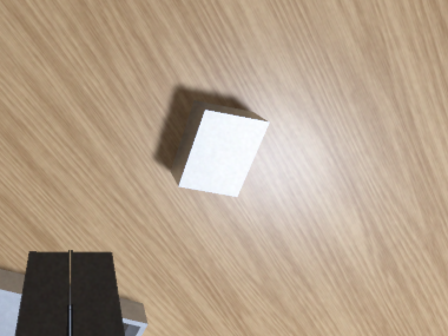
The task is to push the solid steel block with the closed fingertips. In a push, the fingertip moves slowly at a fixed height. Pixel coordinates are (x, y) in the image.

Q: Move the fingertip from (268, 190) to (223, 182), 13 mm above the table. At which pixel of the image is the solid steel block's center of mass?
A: (215, 149)

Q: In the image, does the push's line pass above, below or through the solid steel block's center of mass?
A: Below it

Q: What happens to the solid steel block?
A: It slides, and turns clockwise by about 35° (seen from above).
